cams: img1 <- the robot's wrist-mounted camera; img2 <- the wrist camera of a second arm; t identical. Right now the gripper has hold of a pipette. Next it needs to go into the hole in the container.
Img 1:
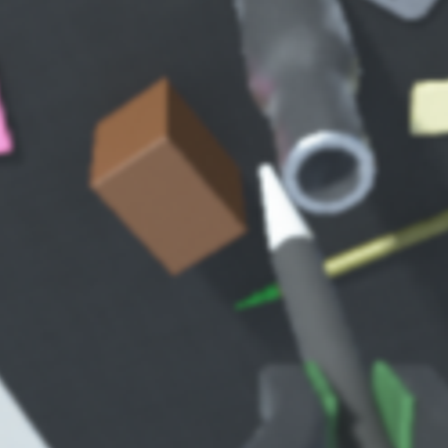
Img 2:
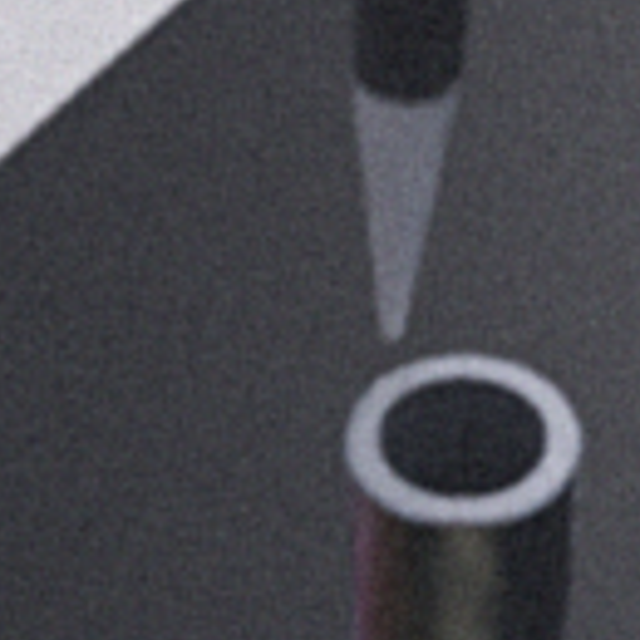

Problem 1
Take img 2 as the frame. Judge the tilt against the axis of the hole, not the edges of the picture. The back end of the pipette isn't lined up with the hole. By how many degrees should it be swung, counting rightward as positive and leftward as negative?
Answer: -3°
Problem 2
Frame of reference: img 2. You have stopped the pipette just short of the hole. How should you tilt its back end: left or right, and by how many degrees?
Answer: Left, 3°
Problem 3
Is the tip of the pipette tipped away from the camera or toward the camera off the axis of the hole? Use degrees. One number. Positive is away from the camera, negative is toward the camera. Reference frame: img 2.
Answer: +5
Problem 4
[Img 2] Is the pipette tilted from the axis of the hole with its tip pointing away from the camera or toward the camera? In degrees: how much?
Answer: Away, 5°
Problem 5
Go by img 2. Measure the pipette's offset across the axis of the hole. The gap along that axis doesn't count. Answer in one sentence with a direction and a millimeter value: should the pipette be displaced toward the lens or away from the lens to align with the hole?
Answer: It should be displaced 13.3 mm toward the lens.
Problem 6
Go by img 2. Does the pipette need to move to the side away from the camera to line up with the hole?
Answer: No
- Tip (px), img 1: (265, 169)
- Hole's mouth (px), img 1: (328, 175)
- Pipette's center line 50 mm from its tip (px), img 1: (312, 302)
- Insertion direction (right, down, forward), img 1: [0.01, -0.59, 0.81]
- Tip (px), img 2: (391, 332)
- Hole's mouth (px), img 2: (462, 436)
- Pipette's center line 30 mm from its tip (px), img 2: (405, 94)
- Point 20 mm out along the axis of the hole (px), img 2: (464, 271)
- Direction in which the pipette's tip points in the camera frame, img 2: [-0.01, 0.58, 0.81]
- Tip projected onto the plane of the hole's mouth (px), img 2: (391, 333)
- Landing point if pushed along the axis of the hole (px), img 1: (265, 168)
